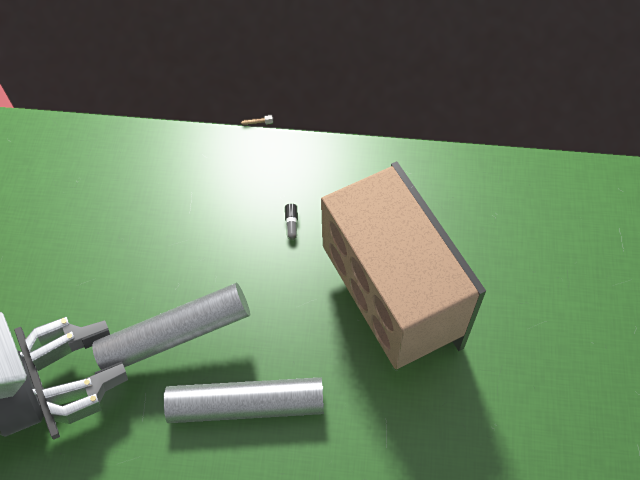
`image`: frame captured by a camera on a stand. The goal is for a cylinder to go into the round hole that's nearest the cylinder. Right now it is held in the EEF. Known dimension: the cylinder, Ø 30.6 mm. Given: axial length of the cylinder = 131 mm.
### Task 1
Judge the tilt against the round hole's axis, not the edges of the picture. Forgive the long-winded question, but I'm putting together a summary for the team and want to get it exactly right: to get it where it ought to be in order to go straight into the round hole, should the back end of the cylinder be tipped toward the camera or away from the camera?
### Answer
Toward
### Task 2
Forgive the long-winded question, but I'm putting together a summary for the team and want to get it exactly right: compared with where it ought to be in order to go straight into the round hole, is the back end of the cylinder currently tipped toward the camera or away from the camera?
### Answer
Away
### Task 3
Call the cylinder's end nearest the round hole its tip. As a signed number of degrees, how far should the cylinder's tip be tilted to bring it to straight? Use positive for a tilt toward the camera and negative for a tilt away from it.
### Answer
-14°
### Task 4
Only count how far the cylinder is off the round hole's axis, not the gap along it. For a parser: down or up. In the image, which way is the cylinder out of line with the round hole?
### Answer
up
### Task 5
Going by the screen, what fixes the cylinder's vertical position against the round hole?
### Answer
Bring it lower
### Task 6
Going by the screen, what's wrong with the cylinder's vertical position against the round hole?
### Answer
It's high
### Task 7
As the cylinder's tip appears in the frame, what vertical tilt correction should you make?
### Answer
Tip tilted up
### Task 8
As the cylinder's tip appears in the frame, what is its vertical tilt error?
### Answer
Tip tilted down
